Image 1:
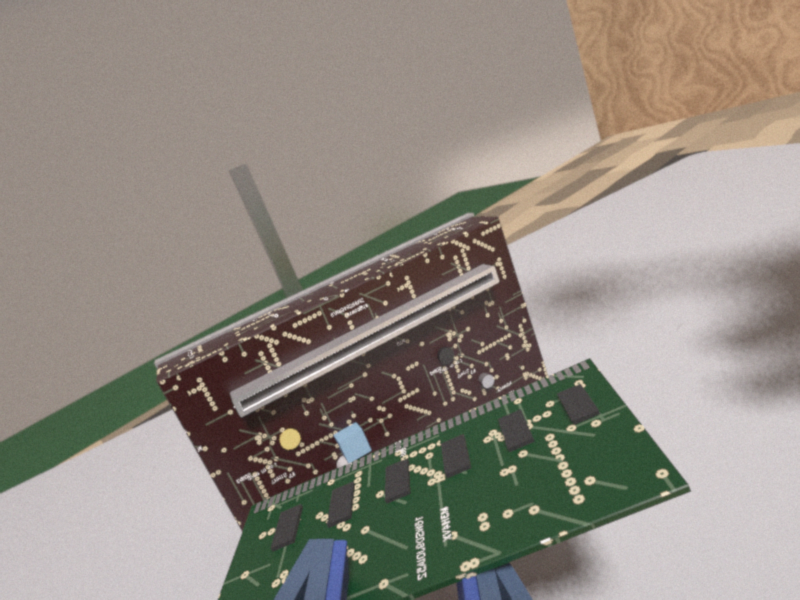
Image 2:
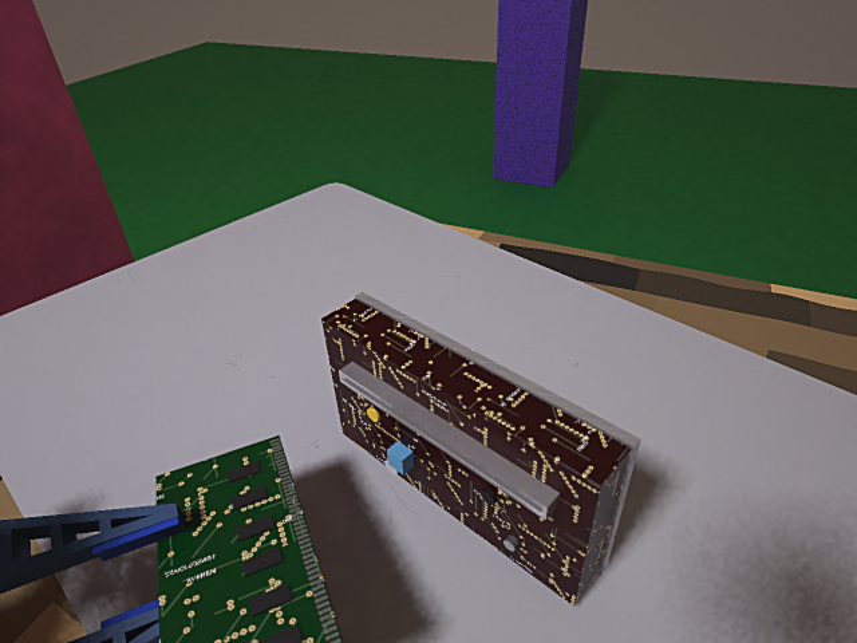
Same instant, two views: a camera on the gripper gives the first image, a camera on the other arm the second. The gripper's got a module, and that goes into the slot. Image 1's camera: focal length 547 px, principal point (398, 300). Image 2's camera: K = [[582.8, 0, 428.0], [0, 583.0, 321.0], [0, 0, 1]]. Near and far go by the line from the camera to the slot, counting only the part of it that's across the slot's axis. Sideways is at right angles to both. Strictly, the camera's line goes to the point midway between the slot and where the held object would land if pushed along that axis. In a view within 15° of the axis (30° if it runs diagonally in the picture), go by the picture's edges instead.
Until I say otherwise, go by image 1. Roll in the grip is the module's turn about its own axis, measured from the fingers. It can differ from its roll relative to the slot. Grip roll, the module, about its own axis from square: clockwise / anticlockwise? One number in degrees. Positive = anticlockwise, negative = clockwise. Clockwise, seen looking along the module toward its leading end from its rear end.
+26
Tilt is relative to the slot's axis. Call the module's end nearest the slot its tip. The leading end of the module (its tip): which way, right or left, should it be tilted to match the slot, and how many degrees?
Left, 22°
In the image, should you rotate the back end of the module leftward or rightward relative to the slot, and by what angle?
Rightward, 22°
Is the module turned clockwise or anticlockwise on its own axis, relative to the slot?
anticlockwise
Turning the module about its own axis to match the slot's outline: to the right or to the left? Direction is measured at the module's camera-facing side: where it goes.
right
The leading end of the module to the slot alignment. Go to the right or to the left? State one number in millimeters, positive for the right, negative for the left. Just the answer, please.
+7.6
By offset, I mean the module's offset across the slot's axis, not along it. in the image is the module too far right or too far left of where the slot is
too far left
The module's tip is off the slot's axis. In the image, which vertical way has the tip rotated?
Up
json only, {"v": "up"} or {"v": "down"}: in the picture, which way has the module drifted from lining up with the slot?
{"v": "down"}
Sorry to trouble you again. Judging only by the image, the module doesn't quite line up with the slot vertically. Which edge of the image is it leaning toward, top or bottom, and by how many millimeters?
Bottom, 14.3 mm
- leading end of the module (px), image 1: (413, 437)
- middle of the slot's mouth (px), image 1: (376, 336)
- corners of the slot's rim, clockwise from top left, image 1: (242, 400), (489, 273), (491, 281), (247, 408)
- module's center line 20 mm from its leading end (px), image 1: (416, 490)
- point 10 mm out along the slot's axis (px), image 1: (387, 343)
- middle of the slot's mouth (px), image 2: (429, 435)
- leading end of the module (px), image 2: (305, 521)
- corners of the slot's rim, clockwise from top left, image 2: (343, 376), (539, 506), (538, 511), (344, 381)
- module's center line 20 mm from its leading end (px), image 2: (244, 545)
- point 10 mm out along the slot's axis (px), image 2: (409, 452)
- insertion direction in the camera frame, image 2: [0.67, -0.46, 0.57]
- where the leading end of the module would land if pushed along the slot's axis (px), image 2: (406, 438)
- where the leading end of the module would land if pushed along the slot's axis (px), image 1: (354, 381)
